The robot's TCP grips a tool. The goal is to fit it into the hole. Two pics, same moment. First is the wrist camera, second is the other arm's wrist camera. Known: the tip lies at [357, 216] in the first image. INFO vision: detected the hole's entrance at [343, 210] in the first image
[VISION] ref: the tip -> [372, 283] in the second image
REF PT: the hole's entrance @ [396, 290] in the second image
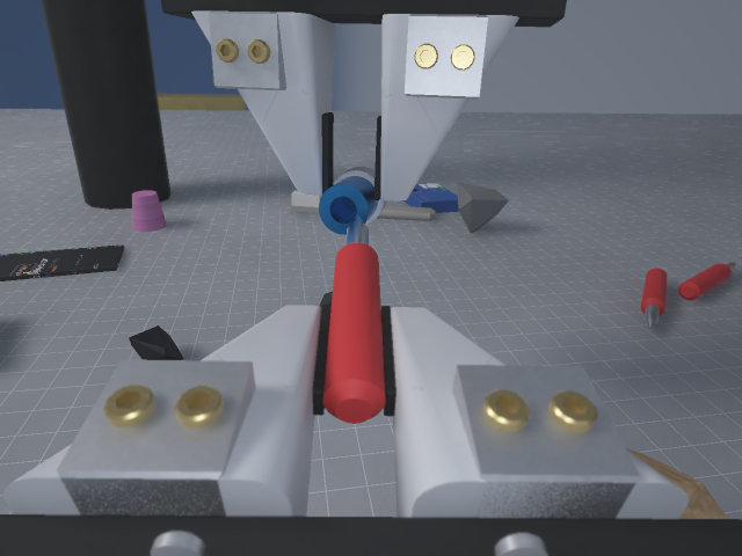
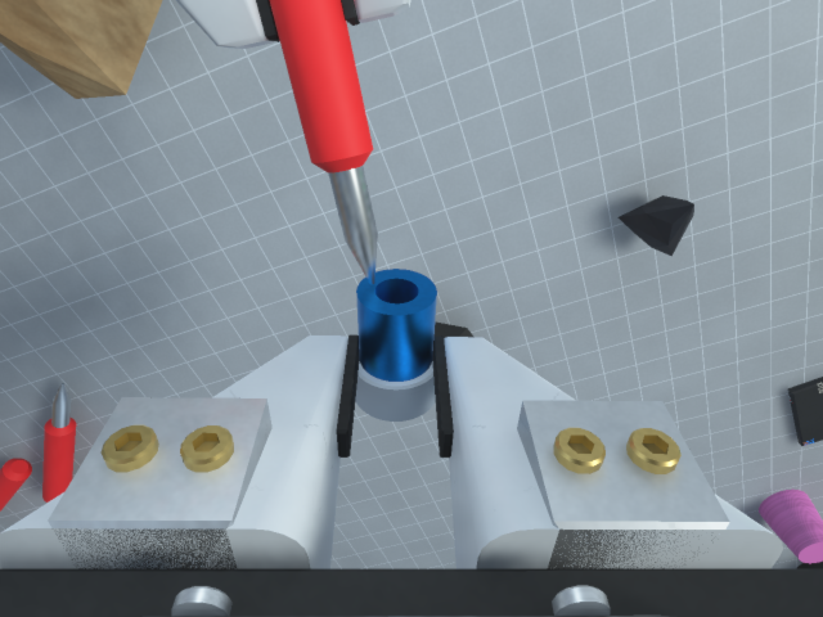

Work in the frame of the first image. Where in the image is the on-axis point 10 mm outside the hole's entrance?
[333, 218]
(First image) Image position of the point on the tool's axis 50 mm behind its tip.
[355, 346]
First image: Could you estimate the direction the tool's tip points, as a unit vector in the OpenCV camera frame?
[-0.01, -0.56, 0.83]
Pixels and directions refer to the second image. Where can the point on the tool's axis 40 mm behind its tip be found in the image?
[312, 27]
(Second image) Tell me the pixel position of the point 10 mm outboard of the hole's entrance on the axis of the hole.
[397, 239]
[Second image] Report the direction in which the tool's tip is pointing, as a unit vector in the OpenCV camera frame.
[0.19, 0.91, 0.37]
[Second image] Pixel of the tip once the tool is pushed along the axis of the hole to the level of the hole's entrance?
[372, 286]
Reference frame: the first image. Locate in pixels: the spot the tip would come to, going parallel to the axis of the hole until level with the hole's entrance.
[358, 216]
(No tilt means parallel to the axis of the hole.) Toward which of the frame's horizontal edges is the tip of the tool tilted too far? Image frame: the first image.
Toward the top edge
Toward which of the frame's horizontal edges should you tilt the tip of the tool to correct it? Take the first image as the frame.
Toward the bottom edge
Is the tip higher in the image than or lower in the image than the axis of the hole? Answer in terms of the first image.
lower
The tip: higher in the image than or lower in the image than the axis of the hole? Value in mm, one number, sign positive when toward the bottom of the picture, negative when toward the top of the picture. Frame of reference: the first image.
1.4
